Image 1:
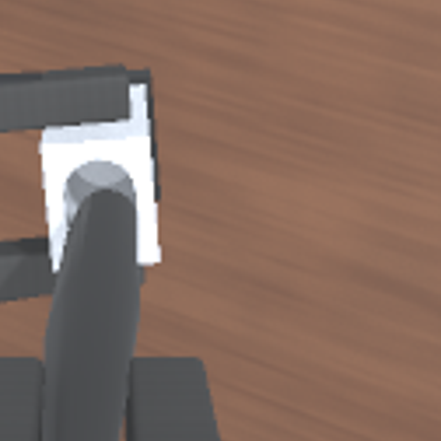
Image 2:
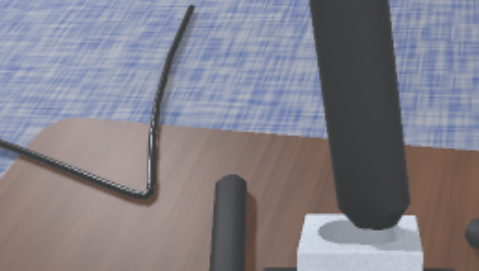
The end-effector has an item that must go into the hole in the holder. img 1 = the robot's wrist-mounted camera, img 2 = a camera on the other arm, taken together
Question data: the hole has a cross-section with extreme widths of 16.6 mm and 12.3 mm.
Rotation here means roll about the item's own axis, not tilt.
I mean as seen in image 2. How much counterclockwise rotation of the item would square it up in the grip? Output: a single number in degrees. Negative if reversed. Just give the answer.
23
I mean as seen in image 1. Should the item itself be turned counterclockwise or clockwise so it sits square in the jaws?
counterclockwise
